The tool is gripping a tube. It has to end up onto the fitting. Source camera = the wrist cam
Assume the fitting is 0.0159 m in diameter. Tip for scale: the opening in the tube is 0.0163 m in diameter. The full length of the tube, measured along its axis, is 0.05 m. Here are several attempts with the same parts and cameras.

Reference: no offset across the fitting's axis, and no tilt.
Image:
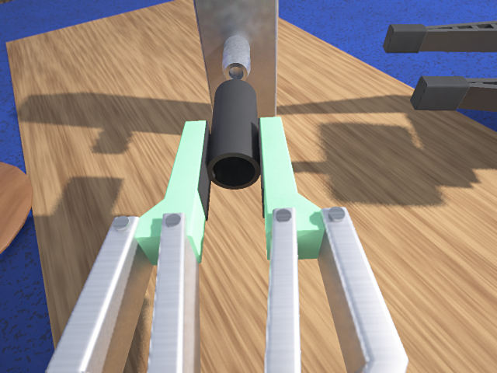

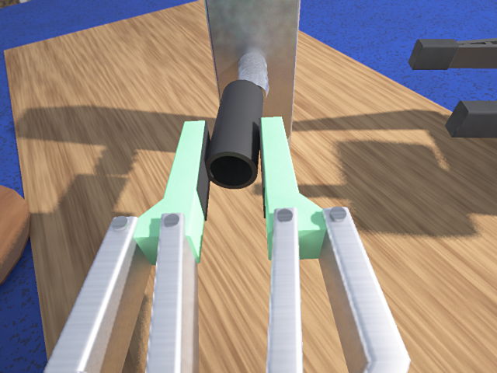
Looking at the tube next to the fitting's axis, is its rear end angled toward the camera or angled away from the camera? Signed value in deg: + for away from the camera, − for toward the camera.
-1

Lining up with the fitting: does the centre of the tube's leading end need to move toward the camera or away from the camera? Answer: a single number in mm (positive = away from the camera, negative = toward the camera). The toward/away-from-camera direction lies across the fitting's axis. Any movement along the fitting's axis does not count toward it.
0

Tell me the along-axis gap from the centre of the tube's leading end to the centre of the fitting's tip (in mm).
1 mm

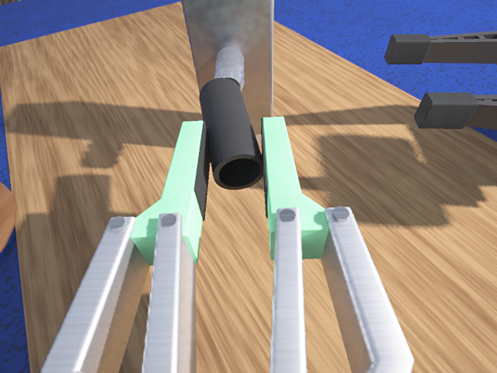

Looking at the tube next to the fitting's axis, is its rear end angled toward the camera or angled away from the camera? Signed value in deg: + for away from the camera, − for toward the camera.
+1

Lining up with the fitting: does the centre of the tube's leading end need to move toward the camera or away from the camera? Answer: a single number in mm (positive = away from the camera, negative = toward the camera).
+1

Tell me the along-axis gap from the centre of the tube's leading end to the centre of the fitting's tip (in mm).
9 mm

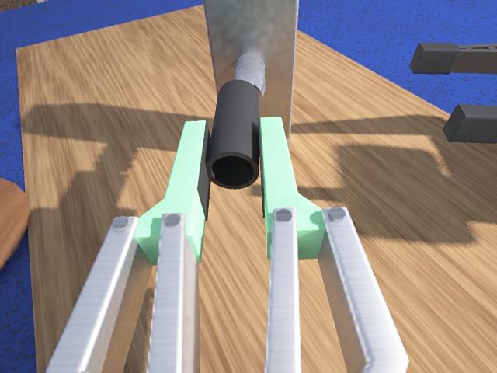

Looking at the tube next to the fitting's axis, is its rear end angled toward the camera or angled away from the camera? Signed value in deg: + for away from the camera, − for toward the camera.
0

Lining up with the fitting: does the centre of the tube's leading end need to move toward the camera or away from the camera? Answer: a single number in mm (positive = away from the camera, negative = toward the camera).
-1

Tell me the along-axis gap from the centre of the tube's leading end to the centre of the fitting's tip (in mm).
1 mm
